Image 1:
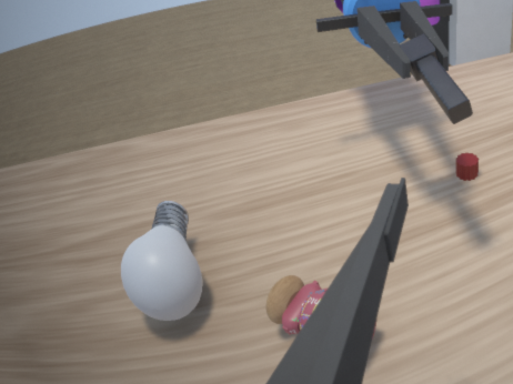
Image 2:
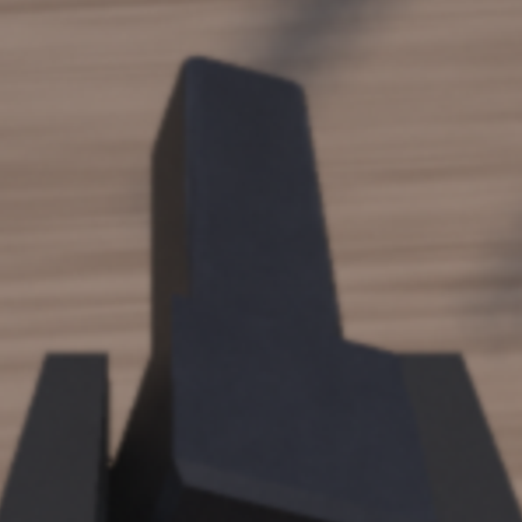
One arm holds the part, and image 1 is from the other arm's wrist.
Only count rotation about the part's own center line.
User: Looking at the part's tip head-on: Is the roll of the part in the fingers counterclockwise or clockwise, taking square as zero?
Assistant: Counterclockwise
